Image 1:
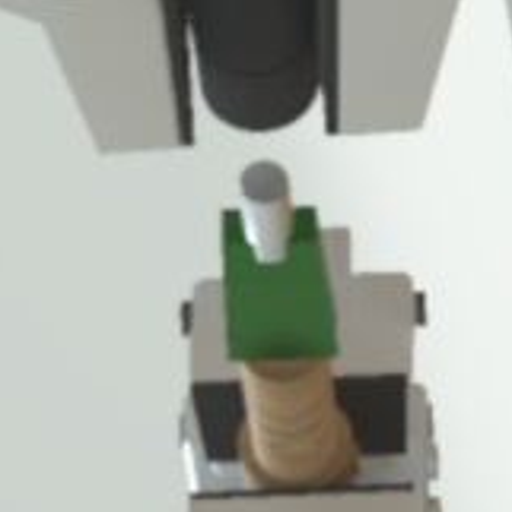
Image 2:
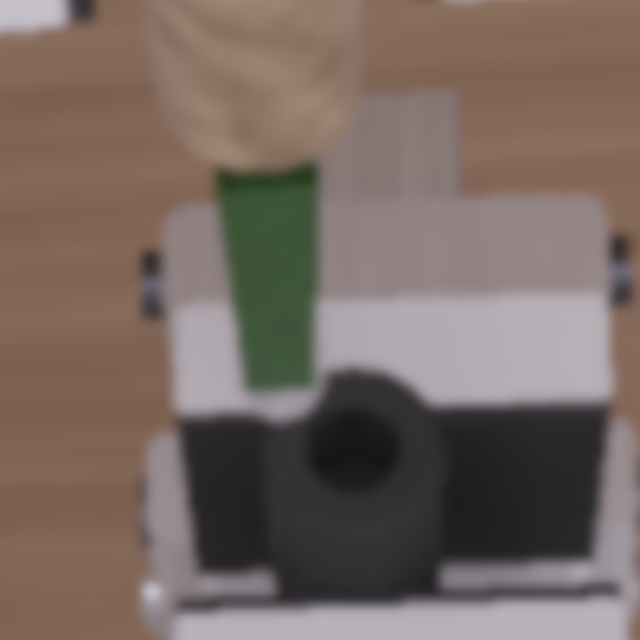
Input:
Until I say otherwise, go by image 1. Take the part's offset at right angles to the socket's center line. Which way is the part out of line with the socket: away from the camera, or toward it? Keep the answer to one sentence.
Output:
It is out of line toward the camera.
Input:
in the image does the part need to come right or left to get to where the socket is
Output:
right
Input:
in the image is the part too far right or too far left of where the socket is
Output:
too far left
